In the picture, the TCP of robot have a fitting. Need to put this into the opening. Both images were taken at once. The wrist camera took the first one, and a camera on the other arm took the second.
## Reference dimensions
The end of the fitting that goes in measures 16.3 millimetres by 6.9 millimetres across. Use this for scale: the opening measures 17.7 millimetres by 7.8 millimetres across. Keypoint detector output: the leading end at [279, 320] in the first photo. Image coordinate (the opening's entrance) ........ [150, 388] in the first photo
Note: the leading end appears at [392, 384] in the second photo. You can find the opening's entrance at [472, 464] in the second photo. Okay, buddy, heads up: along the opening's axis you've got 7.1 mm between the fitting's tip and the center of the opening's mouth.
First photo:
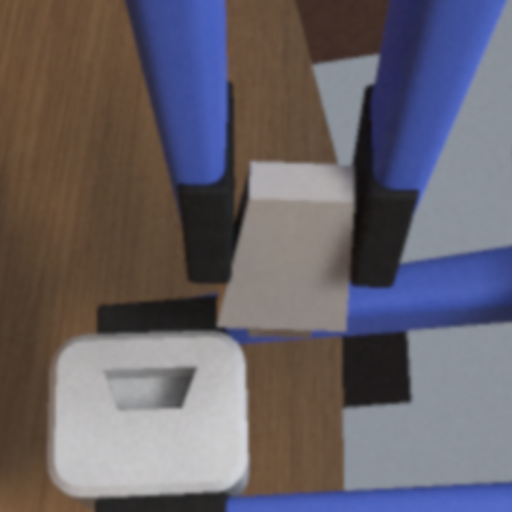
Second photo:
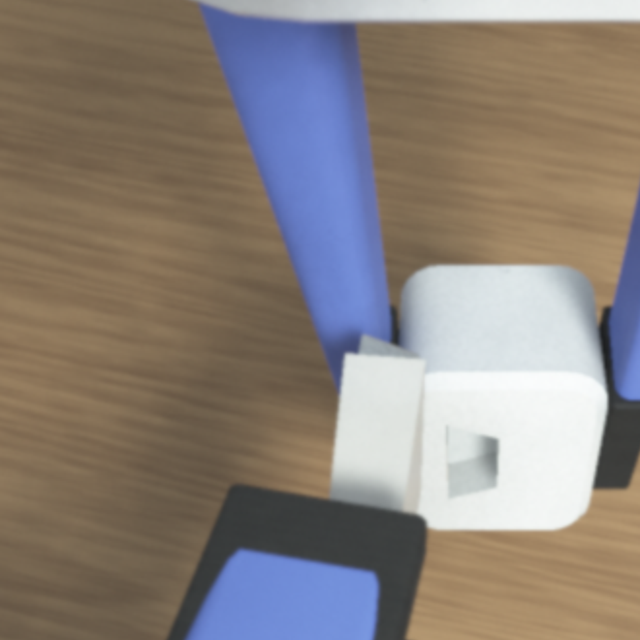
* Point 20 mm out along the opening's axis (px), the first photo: [138, 360]
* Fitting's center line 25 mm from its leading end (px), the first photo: [288, 265]
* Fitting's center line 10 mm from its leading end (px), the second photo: [384, 443]
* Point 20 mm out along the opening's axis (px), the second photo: [473, 574]
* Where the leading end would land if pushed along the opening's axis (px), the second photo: [395, 345]
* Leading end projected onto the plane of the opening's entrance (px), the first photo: [278, 331]
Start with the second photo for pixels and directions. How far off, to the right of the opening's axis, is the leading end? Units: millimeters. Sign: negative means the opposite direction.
-11.3
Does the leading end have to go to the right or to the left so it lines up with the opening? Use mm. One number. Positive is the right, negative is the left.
11.3
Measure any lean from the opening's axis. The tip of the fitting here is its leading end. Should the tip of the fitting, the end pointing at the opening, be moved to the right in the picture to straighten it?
No
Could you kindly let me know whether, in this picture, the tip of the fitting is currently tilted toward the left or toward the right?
The tip is tilted toward the right.
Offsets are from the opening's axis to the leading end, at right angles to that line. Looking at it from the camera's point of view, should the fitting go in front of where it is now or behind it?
behind
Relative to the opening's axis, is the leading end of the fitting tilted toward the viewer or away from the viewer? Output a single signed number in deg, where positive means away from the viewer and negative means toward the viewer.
1.7
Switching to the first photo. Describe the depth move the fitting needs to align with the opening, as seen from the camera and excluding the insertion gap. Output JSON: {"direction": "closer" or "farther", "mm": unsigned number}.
{"direction": "closer", "mm": 7.5}
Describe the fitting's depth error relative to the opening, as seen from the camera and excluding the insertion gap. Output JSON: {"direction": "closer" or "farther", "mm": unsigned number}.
{"direction": "farther", "mm": 7.5}
